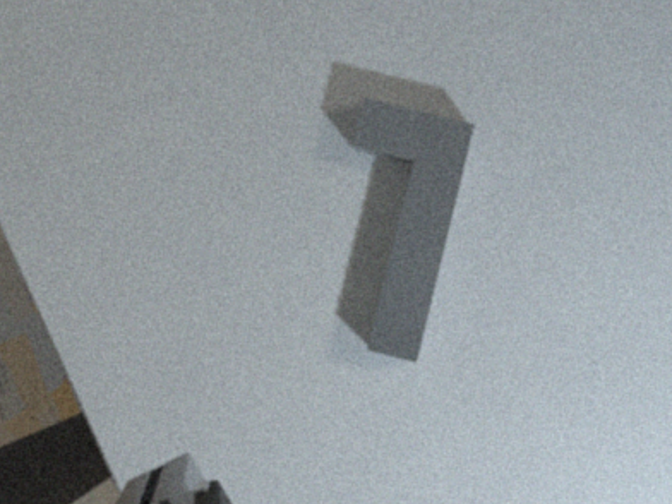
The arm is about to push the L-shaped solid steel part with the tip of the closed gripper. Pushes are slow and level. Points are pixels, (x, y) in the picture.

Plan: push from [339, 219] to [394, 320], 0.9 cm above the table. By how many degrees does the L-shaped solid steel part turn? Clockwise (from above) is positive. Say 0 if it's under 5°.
-16
